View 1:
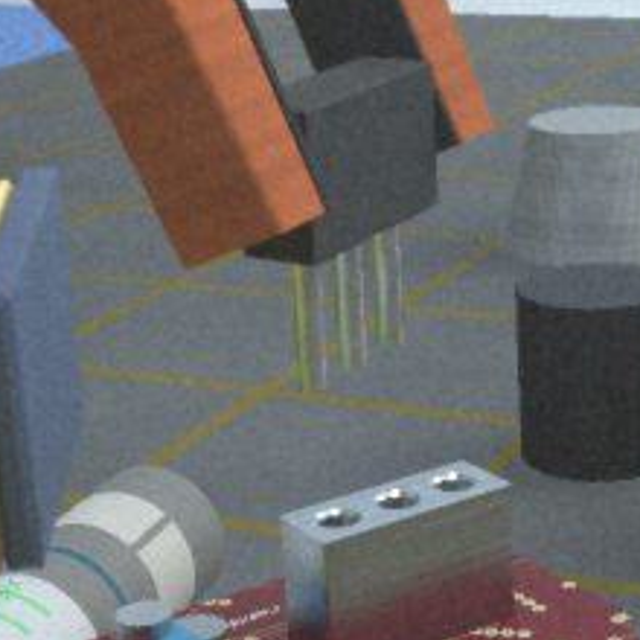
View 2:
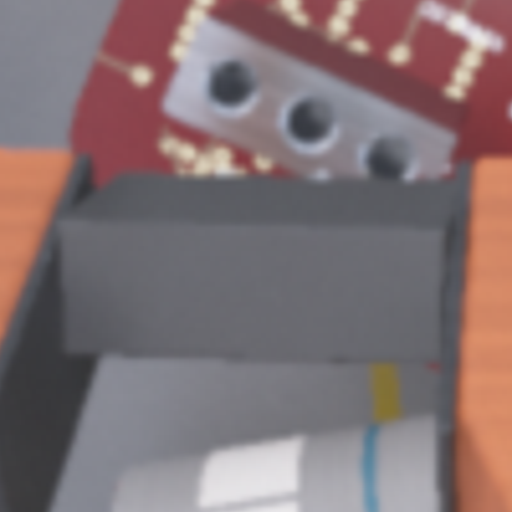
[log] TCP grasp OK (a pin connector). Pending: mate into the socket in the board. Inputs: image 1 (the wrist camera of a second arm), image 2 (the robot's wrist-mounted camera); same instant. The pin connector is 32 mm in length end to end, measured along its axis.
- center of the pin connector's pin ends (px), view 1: (352, 364)
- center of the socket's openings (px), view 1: (396, 499)
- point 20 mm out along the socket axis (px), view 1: (387, 332)
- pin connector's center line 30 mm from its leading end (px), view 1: (337, 101)
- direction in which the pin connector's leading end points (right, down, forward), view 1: [0.05, 0.96, 0.28]
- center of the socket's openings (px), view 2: (309, 123)
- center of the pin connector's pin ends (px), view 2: (321, 191)
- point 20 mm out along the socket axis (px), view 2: (266, 169)
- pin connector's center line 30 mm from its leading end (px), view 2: (257, 285)
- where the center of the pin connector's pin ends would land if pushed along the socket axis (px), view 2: (352, 149)
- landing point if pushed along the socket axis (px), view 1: (360, 508)

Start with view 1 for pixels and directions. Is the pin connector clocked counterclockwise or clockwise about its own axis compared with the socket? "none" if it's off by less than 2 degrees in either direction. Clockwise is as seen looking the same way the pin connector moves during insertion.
counterclockwise

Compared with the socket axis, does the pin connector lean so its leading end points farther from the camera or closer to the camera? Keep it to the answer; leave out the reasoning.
farther

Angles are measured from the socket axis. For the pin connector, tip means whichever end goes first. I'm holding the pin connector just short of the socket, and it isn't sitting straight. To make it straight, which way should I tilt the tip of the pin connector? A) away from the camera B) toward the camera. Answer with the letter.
B

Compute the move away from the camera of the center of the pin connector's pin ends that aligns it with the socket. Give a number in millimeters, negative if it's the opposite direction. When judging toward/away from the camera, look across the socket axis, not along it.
2.0
